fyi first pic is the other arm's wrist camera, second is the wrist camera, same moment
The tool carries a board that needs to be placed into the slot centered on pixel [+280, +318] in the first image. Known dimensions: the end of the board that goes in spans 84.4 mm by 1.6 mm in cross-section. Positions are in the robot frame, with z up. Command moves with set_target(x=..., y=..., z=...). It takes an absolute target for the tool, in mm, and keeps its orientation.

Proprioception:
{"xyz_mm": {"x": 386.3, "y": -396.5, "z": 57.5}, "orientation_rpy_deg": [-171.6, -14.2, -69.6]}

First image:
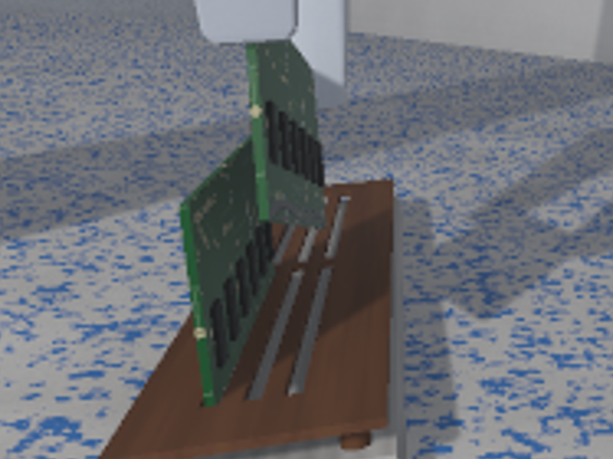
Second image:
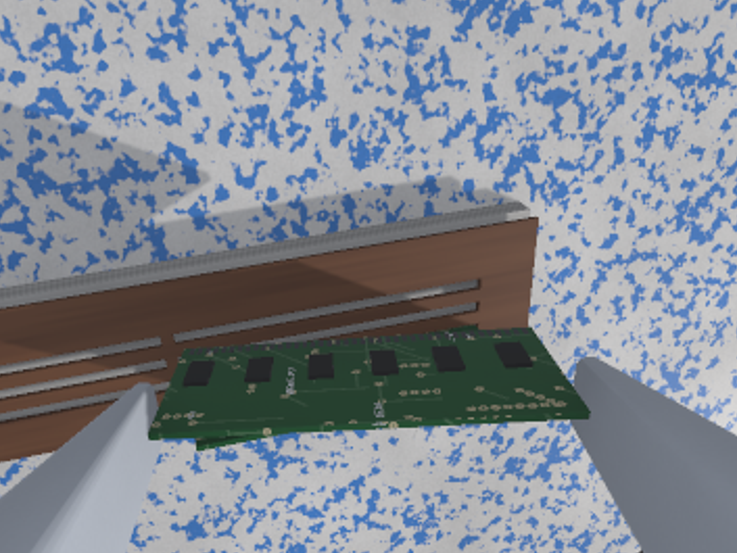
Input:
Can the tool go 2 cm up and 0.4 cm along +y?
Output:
set_target(x=386.3, y=-392.5, z=77.5)
